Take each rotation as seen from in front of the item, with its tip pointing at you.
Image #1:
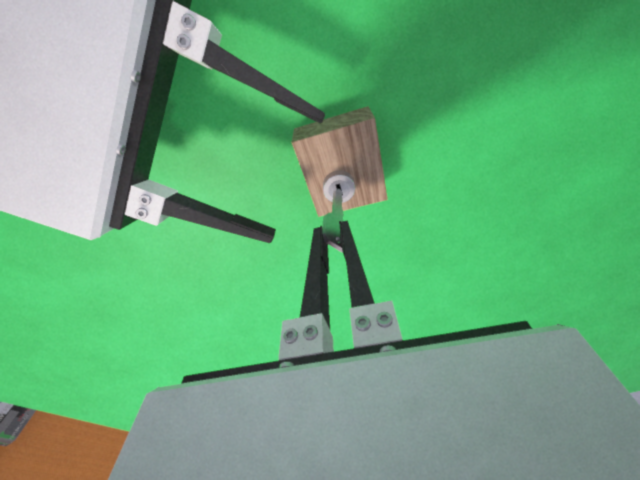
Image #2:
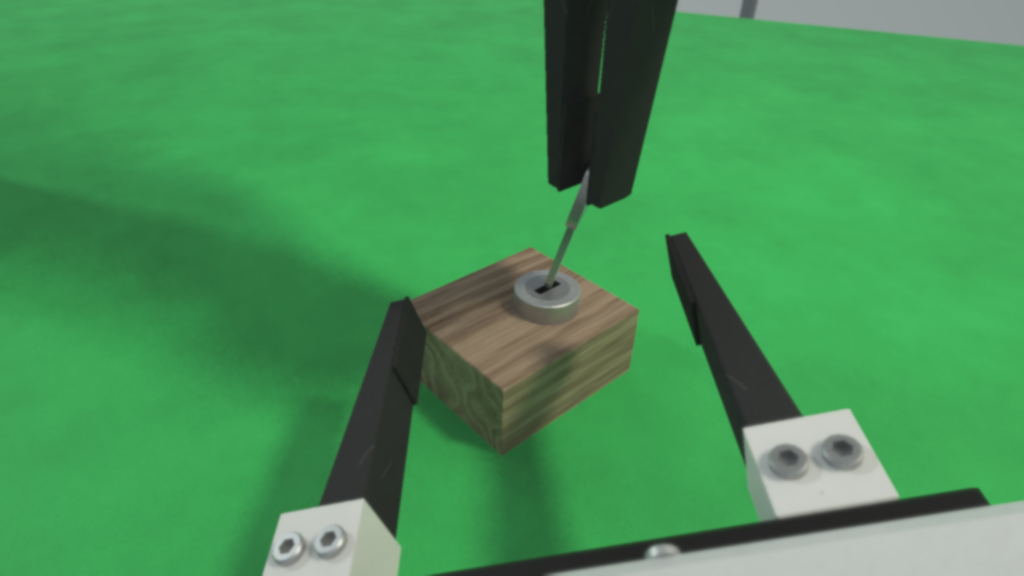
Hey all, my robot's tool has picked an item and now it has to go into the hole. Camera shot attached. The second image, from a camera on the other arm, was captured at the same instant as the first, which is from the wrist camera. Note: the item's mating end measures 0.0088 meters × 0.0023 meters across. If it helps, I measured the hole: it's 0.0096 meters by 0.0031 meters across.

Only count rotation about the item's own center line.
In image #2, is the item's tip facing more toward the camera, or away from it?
away

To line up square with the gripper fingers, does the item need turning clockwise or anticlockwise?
anticlockwise
